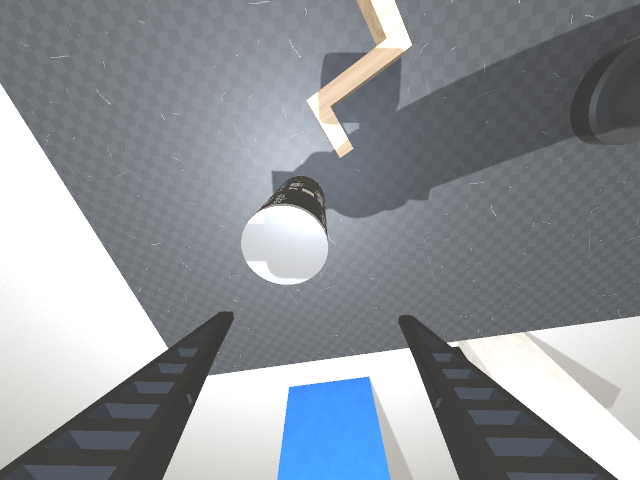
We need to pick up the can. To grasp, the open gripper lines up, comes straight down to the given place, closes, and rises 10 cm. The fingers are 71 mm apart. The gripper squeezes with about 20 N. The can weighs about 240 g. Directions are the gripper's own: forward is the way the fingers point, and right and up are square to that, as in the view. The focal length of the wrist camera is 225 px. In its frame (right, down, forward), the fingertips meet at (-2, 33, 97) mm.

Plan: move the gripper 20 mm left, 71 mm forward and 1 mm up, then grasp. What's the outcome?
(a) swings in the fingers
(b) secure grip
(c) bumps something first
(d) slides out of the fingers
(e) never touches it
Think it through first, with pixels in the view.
Open fingertips: (240, 244) and (339, 246)
Their height above the table: 111 mm
Way in: clear.
The fingers overlap it by 23 mm from their tips.
Width at the pads: 50 mm
Once gripped, the pads press on it about 15° from head-on.
Weight: about 240 g
Center of mass: (295, 215), 9 mm horizontally from the middle of where it's gripped
The pads can hold that.
Answer: b

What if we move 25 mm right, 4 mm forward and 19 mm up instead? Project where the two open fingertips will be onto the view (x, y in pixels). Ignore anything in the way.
(291, 272) and (462, 276)

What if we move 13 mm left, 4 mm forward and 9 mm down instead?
(210, 322) and (363, 325)
